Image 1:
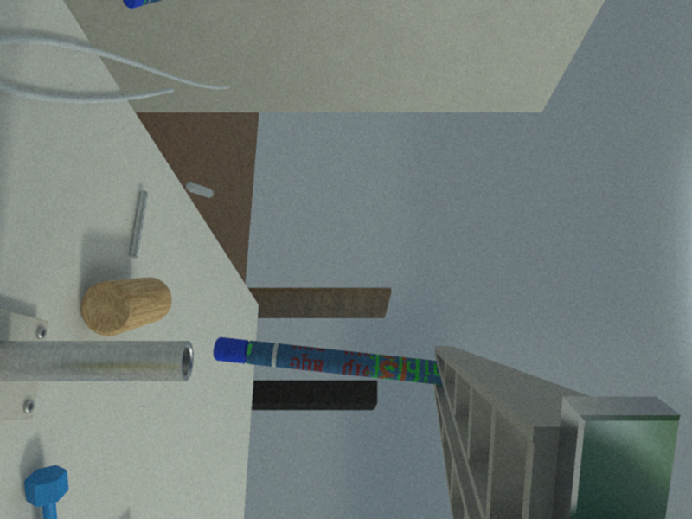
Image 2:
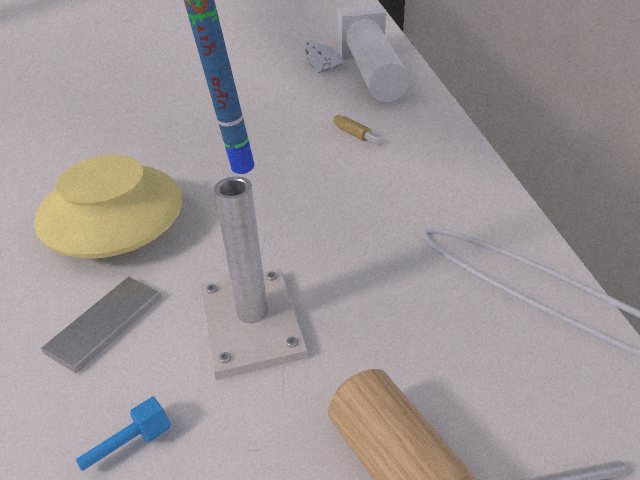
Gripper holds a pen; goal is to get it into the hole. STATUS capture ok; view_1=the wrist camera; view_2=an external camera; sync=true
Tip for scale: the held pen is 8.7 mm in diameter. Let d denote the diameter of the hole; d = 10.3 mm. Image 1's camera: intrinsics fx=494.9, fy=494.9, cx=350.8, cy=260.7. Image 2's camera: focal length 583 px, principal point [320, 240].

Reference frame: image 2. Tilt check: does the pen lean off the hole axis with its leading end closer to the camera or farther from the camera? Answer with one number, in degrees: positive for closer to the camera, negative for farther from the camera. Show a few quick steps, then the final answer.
Leading end at [243, 168]
50 mm back along its center line: [209, 39]
If it were straight, that would be at [224, 33]
The difference has a component of 3.4 px closer to the camera
At about 1.22 px/mm, that's 3.4 / 1.22 = 2.8 mm
Its rear end leans asin(2.8 / 50) = 3° that way, so its leading end points farther from the camera
=> -3
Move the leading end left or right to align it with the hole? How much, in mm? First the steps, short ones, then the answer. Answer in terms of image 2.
Leading end at [243, 168], hole at [233, 187]
Gap along the axis ≈ 9.1 mm
Pushed straight in, it lands at [246, 188]
Its miss has a component of 12.9 px right
Scale that way ≈ 2.67 px/mm
Offset = 12.9 / 2.67 = 4.8 mm
=> 4.8 mm left
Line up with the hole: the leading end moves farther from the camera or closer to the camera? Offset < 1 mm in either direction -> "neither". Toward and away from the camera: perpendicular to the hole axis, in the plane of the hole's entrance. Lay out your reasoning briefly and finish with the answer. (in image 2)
Image 2: leading end at [243, 168], hole at [233, 187]
Image 1: leading end at [215, 348], hole at [187, 360]
Let g be the gap along the axis, d the offset away from image 2's camera, and s the offset to the right in image 2
s ≈ 4.8 mm
In image 2 it looks 6.2 mm out along the axis: 0.82 g + 0.57 d - 0.01 s = 6.2
In image 1 it looks 9.6 mm out along the axis: 0.95 g - 0.31 d + 0.05 s = 9.6
Solving: g = 9.1 mm, d = -2.2 mm
=> Farther
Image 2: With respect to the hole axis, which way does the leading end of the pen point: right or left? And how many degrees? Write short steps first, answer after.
Leading end at [243, 168]
50 mm back along its center line: [209, 39]
If it were straight, that would be at [224, 33]
The difference has a component of 16.1 px left
At about 3.27 px/mm, that's 16.1 / 3.27 = 4.9 mm
Its rear end leans asin(4.9 / 50) = 6° that way, so its leading end points right
=> 6° right
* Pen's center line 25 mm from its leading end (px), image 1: [283, 355]
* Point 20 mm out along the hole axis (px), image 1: [243, 360]
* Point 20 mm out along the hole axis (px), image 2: [225, 141]
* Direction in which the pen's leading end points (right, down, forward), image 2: [0.12, 0.71, 0.70]
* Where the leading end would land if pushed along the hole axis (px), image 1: [190, 348]
